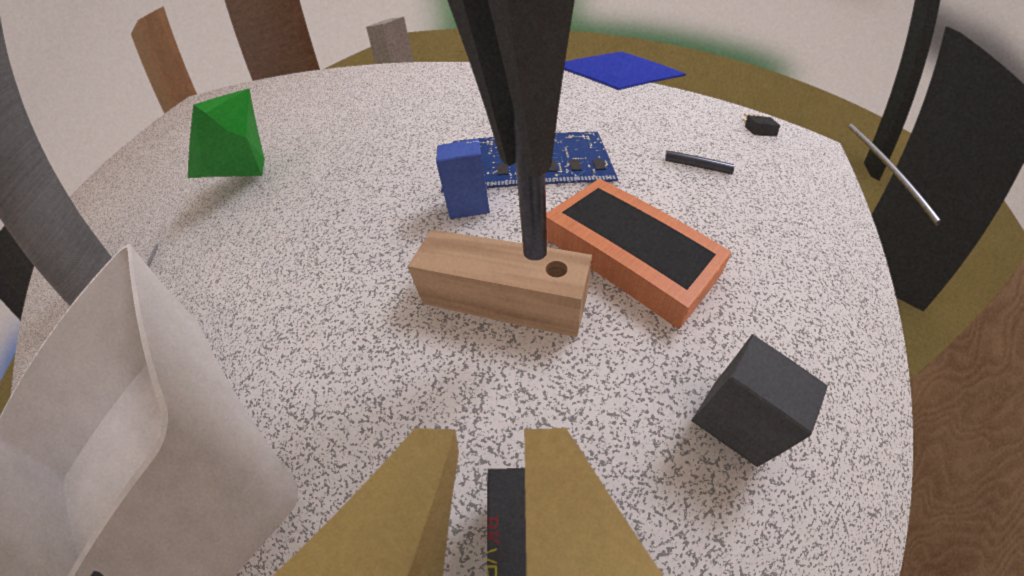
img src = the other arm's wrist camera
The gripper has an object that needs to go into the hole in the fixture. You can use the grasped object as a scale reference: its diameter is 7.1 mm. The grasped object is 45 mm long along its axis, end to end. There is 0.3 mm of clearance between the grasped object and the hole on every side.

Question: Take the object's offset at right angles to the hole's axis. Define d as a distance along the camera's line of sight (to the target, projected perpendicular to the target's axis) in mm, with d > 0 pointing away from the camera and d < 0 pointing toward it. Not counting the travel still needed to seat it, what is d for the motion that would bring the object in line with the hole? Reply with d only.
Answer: 9.5
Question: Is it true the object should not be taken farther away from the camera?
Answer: No
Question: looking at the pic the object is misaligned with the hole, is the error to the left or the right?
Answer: to the left
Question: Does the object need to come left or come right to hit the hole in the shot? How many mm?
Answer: Right, 6.7 mm
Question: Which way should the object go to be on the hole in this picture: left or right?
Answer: right
